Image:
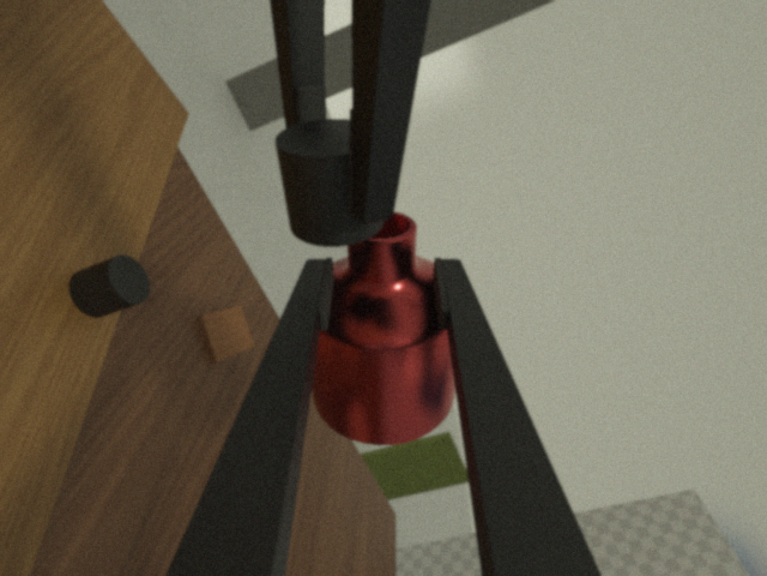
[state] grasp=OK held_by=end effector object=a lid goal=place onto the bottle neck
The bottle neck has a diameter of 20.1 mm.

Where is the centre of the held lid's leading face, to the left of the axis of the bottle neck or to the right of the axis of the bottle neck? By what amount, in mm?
Left, 12 mm
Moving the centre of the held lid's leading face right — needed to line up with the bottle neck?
Yes
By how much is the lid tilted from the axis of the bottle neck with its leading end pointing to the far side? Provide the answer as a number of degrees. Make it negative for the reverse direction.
3
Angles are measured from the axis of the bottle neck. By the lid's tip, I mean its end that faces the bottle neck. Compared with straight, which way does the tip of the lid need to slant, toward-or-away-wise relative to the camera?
Toward the camera
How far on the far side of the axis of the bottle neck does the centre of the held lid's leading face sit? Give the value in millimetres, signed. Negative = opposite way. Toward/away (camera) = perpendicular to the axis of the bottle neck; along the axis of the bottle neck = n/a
-6
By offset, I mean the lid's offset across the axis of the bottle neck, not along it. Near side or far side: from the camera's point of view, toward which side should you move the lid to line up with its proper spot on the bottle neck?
Far side
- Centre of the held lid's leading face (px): (337, 222)
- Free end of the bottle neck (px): (381, 225)
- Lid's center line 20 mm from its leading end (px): (329, 147)
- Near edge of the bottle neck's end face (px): (383, 241)
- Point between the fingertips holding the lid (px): (336, 194)
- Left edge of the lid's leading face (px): (290, 225)
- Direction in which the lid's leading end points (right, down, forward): [0.03, 0.79, 0.62]
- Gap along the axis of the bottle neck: 4 mm
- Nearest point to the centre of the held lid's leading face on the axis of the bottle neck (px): (381, 210)
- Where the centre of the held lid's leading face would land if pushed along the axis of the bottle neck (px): (338, 237)
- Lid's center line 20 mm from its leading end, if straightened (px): (331, 146)
